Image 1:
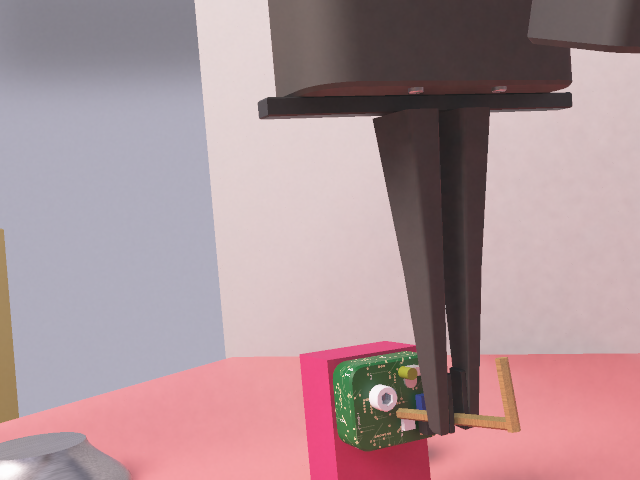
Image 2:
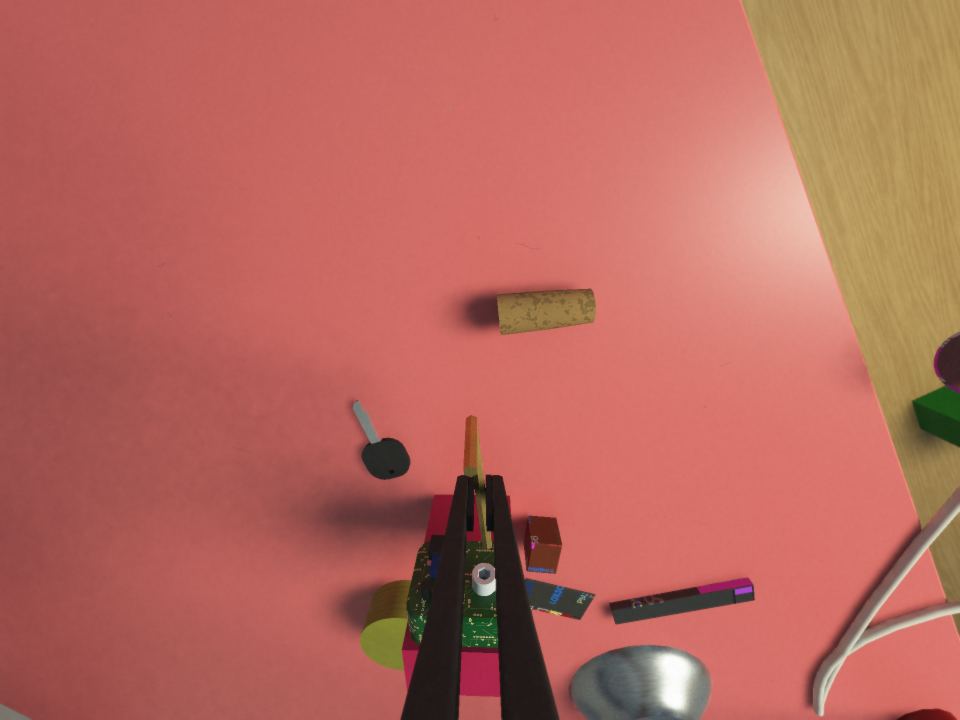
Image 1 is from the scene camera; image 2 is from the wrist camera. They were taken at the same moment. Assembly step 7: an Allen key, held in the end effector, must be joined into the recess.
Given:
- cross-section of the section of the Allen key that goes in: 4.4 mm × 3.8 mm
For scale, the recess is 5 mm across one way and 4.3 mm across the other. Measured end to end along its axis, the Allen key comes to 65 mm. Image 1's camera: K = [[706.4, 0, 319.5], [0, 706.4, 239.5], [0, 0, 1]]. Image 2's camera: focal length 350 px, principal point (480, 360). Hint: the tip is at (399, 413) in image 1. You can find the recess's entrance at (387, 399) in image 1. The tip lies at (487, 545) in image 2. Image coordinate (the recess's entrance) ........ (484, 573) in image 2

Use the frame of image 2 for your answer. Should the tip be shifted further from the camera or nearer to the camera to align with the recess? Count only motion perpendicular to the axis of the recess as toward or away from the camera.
Nearer

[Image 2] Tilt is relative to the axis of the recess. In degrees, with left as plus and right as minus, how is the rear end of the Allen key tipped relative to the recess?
+5°

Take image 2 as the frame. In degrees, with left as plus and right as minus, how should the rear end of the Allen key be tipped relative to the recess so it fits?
-5°

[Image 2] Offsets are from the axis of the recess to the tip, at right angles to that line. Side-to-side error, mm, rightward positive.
1.3 mm

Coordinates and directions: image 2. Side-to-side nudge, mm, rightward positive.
-1.3 mm

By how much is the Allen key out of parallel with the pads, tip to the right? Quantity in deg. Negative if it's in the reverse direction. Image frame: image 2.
5

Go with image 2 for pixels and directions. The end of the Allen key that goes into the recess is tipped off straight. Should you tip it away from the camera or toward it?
toward

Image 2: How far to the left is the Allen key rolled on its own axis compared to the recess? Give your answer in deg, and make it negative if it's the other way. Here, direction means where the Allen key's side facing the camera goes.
-2
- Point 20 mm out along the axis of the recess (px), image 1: (413, 406)
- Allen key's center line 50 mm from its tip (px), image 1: (486, 421)
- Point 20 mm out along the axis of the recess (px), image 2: (484, 538)
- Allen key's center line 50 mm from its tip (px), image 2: (475, 452)
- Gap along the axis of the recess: 11.4 mm
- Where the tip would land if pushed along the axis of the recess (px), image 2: (487, 565)
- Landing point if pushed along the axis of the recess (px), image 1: (385, 408)

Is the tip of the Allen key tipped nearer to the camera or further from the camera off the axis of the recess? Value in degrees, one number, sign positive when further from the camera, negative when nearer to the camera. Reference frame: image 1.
-3

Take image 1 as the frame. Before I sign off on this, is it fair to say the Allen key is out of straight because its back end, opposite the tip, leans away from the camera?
Yes

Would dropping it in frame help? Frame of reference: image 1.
No

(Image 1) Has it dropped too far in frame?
Yes
